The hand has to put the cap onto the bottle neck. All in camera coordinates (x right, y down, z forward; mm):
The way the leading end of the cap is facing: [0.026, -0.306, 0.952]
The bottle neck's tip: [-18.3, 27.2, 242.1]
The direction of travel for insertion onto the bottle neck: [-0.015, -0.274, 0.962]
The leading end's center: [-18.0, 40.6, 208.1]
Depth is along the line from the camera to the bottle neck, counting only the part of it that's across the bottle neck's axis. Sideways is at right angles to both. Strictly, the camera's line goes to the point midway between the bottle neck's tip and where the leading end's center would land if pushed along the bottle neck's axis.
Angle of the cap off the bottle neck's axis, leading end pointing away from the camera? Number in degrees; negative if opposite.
-2

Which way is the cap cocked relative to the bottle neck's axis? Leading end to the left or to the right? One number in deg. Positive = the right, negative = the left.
2

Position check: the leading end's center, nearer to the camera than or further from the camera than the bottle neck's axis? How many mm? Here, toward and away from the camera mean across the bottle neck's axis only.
Further, 3.5 mm
